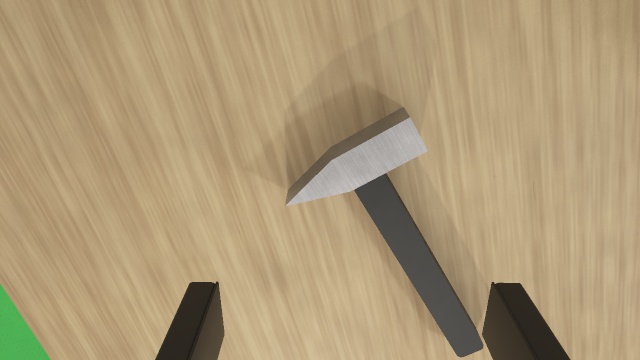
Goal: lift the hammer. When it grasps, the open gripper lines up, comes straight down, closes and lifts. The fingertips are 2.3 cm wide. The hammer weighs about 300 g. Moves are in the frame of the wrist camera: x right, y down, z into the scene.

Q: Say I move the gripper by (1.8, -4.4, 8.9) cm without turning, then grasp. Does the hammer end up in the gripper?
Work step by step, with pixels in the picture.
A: Open fingertips: (291, 181) and (458, 180)
Their height above the table: 3.5 cm
Way in: clear.
Between the pads: nothing. They close 1.2 cm short of it.
Answer: No

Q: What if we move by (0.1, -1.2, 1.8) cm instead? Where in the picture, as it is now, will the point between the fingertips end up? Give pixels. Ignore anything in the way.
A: (351, 263)

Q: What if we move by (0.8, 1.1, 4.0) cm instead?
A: (364, 308)

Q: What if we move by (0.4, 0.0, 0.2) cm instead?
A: (363, 307)

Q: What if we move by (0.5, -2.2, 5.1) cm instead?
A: (356, 228)

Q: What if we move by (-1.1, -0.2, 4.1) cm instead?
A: (321, 275)

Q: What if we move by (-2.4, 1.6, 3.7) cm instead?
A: (291, 320)

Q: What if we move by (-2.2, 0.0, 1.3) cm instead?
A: (291, 298)
